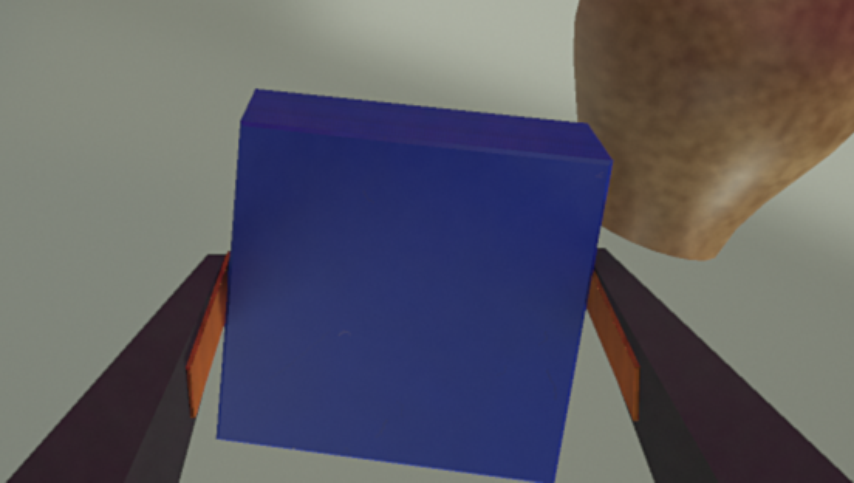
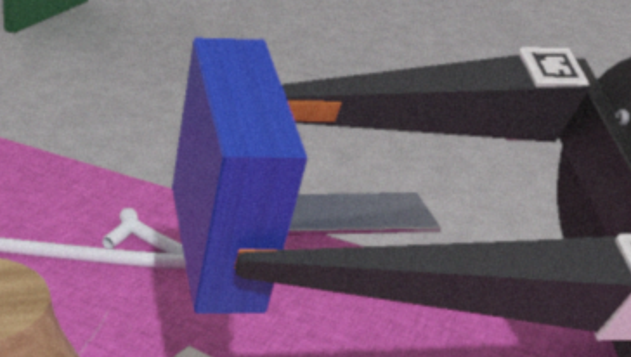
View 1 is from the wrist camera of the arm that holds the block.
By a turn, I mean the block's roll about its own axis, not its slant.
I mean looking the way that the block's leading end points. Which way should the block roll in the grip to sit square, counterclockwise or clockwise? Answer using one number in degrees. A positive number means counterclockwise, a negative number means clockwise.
8.2

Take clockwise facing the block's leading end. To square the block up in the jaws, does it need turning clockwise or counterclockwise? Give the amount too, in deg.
Clockwise, 8.2 degrees

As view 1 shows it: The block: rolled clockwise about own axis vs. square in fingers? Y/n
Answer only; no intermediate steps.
Yes

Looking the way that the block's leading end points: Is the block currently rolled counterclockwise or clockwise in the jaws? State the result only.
Clockwise
